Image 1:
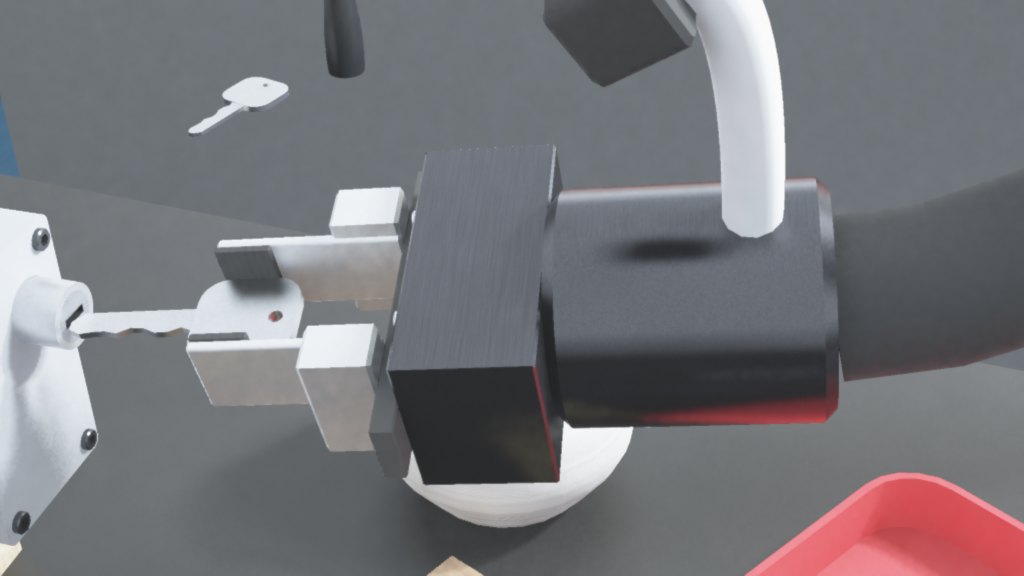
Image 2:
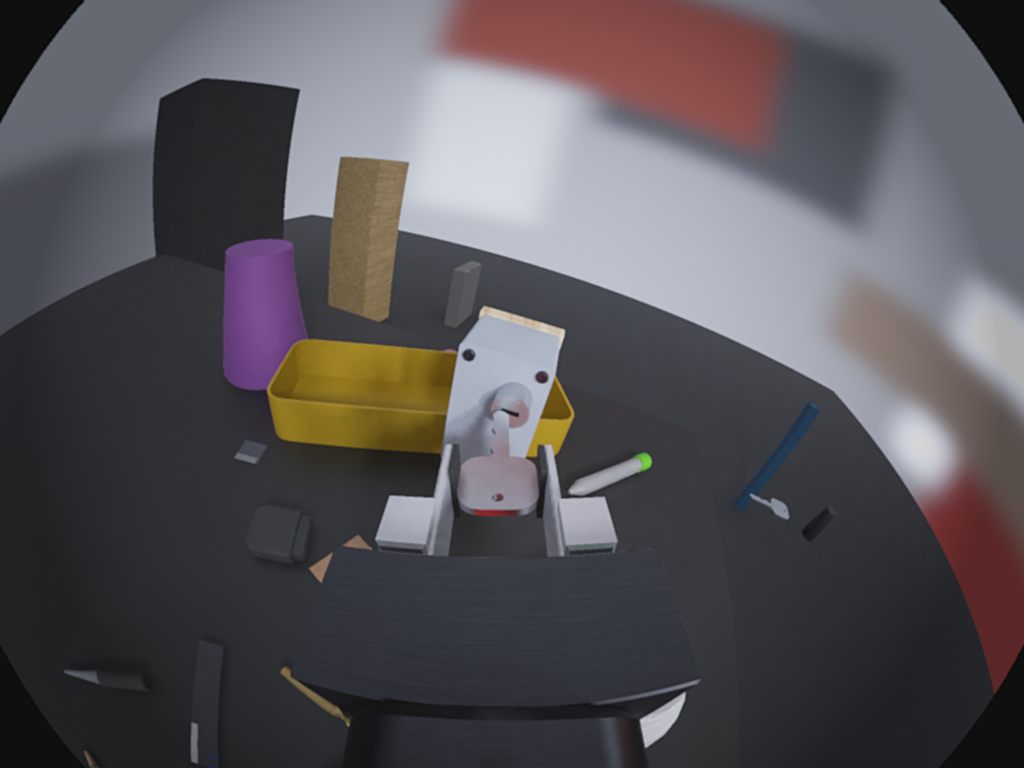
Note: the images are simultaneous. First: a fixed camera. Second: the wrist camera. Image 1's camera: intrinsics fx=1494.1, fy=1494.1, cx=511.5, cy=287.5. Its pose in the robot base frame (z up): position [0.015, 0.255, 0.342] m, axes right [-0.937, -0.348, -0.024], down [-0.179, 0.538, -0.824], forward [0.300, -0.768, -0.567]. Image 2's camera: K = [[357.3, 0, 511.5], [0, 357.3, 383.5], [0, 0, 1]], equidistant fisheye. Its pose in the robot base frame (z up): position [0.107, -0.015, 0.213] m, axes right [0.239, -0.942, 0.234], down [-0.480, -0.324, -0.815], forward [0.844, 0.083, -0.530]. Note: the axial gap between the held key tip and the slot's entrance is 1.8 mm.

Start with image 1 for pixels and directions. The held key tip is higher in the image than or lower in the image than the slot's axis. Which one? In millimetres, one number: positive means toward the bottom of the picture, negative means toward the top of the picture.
3.2
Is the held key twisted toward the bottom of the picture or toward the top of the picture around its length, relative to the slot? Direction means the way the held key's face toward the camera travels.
Down
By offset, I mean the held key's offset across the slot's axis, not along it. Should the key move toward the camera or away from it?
away
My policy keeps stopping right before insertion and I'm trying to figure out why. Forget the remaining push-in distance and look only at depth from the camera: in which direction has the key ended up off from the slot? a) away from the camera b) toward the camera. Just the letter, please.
b
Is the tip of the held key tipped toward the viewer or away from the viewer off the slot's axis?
Toward
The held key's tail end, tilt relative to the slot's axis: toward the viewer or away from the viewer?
Away
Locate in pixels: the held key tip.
x=72, y=328
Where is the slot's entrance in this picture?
x=74, y=316
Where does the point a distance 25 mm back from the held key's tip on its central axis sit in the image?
x=162, y=324
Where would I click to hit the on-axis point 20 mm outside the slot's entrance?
x=142, y=327
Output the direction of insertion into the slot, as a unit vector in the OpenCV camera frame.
[-0.96, -0.14, 0.25]
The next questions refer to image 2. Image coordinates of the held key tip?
x=499, y=413
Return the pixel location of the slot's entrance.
x=509, y=412
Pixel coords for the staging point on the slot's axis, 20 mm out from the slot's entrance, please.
x=501, y=439
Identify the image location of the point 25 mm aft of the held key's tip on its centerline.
x=499, y=445
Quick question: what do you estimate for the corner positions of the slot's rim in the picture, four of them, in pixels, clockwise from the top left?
x=501, y=407, x=519, y=413, x=518, y=417, x=500, y=412
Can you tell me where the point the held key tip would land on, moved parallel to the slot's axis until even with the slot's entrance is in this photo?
x=500, y=410
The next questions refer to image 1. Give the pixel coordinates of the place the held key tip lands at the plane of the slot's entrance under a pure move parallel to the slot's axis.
x=66, y=327
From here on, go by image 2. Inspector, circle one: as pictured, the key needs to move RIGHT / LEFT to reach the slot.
Right
